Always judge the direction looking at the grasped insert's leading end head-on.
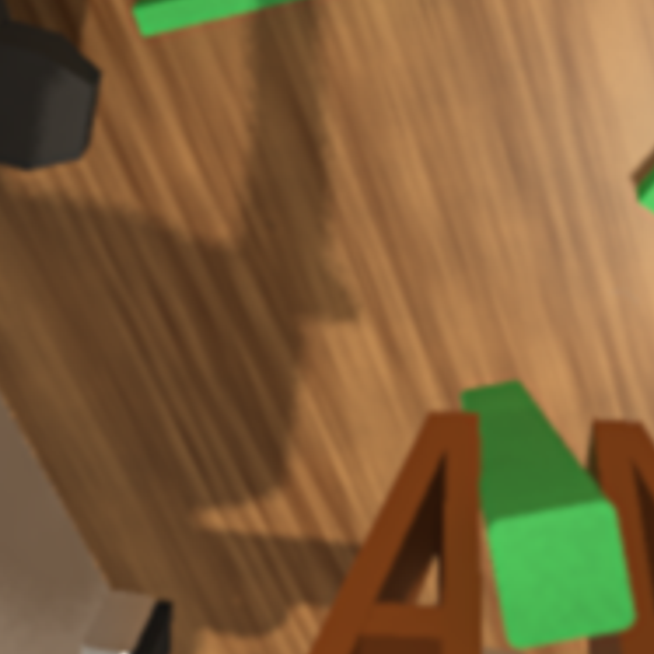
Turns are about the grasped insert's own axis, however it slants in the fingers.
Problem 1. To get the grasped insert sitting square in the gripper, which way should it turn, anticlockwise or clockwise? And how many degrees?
anticlockwise, 14 degrees
